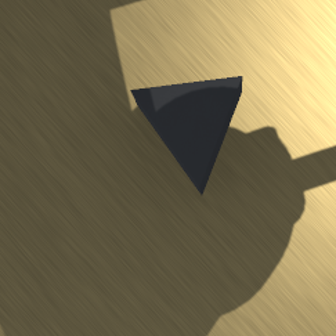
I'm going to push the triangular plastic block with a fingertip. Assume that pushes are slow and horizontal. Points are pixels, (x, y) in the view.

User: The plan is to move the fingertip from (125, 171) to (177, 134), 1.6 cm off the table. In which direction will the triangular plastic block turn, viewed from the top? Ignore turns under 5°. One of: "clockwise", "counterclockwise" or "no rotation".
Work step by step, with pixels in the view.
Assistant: In the view, it goes mostly right.
The center of mass is at (192, 124).
The push's line passes through the center of mass.
Pushing right, through the center of mass, slides it with almost no turn.
Answer: no rotation
